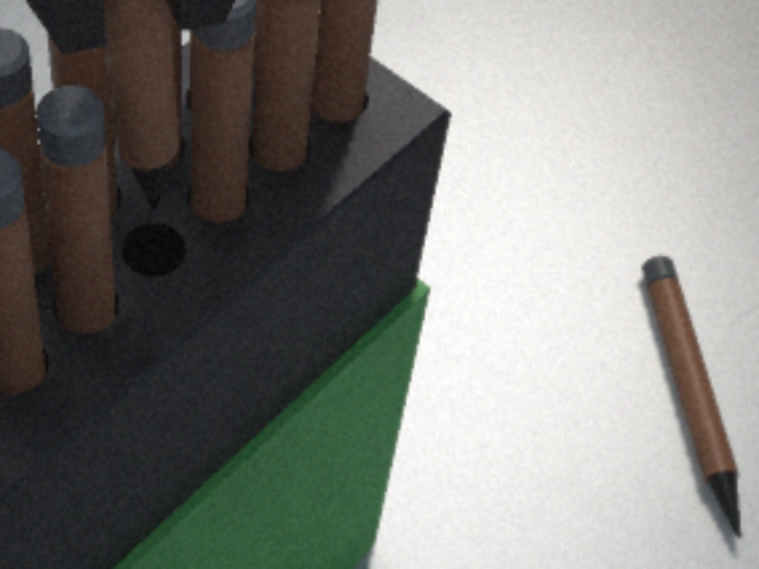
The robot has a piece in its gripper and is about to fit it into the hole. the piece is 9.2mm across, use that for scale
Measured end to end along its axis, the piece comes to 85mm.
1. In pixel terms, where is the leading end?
[154, 207]

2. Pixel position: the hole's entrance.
[153, 249]

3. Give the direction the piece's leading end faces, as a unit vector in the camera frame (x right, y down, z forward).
[0.03, 0.59, 0.81]

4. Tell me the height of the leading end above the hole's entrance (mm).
12.6 mm

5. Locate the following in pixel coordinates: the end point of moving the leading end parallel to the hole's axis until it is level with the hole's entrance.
[155, 254]

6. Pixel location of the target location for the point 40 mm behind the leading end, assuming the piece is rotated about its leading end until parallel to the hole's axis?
[151, 34]

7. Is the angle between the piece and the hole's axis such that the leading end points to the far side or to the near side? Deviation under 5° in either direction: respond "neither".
neither

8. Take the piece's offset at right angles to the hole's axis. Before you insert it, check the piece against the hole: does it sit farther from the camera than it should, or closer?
Closer

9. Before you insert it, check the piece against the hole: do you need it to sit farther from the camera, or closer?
Farther

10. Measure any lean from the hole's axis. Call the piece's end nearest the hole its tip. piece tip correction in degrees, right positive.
-3

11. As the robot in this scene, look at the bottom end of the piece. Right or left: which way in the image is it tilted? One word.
right

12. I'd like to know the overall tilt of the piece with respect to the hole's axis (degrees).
3°
